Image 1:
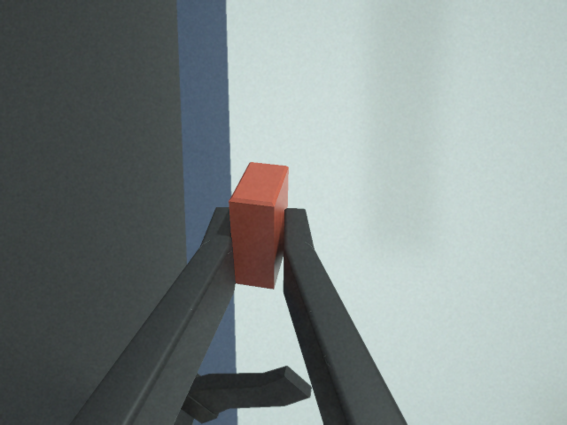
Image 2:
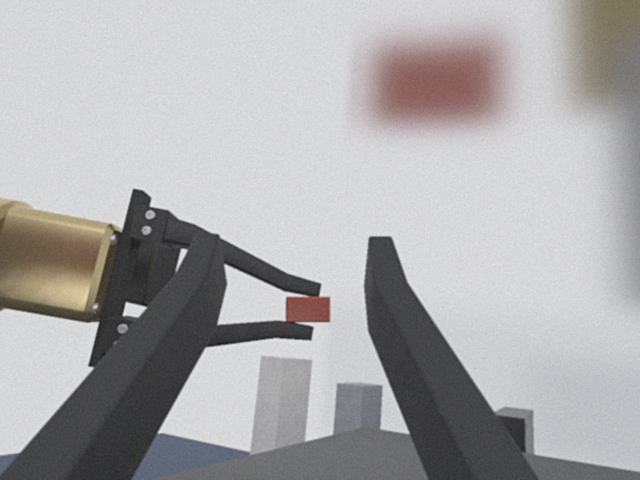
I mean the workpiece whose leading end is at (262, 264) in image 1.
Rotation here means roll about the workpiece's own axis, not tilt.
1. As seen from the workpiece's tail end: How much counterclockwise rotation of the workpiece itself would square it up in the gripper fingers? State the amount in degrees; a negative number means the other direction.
10
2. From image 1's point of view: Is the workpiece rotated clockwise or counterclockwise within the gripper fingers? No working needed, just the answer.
Clockwise
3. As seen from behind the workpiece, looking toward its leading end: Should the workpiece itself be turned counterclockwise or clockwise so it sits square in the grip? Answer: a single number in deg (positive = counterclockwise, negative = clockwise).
10
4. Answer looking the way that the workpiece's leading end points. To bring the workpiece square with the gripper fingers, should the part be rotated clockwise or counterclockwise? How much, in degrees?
10° counterclockwise
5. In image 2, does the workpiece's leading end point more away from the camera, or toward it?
Toward
